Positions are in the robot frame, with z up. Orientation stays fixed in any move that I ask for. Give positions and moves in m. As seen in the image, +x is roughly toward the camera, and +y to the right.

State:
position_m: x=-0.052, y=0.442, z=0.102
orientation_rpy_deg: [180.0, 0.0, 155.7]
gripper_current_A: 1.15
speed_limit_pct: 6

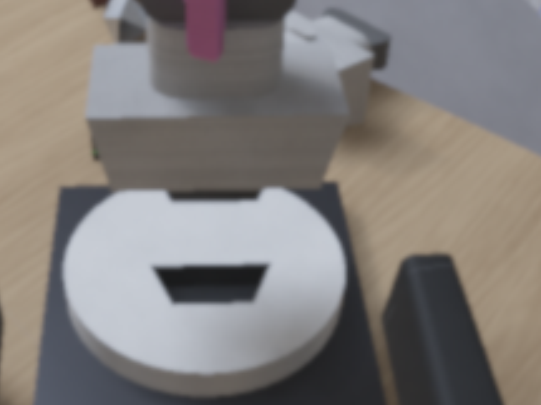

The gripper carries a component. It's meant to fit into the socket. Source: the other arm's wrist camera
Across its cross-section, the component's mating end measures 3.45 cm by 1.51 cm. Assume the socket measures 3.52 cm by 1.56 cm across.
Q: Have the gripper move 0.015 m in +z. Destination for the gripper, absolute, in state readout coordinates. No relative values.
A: x=-0.052, y=0.442, z=0.117

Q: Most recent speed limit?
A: 6%

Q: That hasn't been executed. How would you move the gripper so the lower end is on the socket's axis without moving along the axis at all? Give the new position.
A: x=-0.052, y=0.442, z=0.102
